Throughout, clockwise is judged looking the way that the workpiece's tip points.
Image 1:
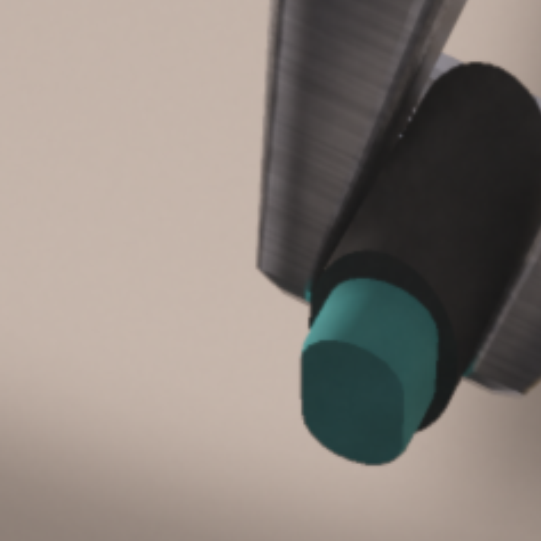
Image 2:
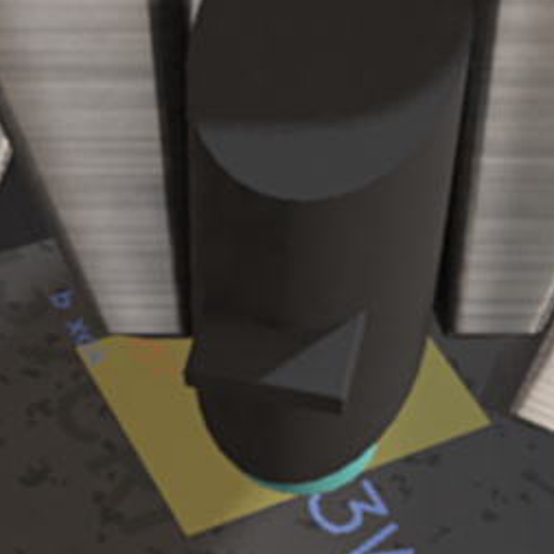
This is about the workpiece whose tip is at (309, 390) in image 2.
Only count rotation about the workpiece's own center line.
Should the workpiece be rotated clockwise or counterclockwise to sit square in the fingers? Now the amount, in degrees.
Counterclockwise, 13 degrees
